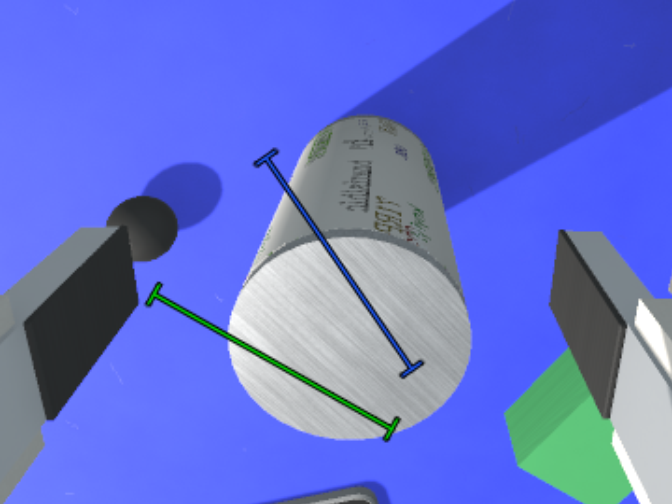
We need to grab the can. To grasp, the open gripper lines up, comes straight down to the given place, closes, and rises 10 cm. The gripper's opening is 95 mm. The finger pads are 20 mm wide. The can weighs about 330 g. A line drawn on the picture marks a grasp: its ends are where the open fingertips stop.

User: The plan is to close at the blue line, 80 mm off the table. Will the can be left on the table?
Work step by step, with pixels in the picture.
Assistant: Open fingertips: (265, 157) and (411, 369)
Way in: clear.
The fingers overlap it by 42 mm from their tips.
Width at the pads: 65 mm
Once gripped, the pads press on it head-on.
Weight: about 330 g
Center of mass: (360, 241), 5 mm horizontally from the middle of where it's gripped
The pads can hold that.
Answer: No.
